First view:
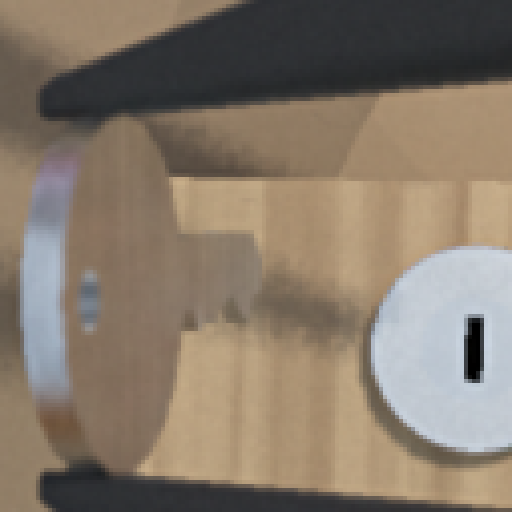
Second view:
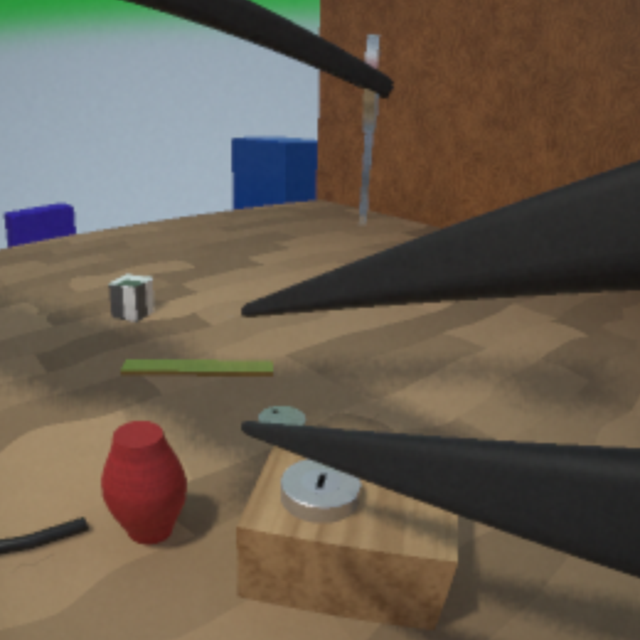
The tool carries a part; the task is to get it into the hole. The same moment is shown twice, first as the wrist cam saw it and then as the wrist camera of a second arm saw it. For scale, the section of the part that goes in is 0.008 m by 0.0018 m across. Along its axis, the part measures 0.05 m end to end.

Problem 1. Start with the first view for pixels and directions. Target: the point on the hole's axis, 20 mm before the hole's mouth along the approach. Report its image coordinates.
(450, 353)
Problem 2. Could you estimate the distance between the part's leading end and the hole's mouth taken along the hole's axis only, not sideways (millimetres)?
90.0 mm
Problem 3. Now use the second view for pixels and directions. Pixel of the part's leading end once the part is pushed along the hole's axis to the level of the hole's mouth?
(338, 499)
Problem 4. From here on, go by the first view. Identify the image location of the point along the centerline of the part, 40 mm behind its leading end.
(94, 296)
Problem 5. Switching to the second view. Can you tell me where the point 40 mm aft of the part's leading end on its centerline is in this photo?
(372, 72)
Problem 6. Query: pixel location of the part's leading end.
(362, 224)
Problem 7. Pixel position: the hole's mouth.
(321, 481)
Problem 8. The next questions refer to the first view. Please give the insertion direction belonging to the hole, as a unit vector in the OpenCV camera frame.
[0.35, 0.00, 0.94]
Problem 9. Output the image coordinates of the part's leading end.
(252, 275)
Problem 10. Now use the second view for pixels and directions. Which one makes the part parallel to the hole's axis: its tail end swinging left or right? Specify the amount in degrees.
left, 2°
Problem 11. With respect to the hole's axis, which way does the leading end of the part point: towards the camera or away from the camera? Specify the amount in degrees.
towards, 3°
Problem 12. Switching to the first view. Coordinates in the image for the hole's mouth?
(473, 349)
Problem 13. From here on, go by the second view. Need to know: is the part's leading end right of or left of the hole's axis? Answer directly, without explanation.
right
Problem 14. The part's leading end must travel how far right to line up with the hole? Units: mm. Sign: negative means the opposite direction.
-6.3
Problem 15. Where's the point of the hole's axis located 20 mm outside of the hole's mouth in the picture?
(325, 432)
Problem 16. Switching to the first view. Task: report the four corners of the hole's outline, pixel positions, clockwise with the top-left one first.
(465, 315), (484, 316), (482, 382), (463, 381)
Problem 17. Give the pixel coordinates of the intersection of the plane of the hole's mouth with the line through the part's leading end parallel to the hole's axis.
(421, 281)
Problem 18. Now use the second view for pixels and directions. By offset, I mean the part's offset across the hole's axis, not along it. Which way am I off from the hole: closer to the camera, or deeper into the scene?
Closer to the camera.
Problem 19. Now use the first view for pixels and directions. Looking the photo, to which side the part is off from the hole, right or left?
Left
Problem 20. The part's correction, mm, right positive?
6.9 mm
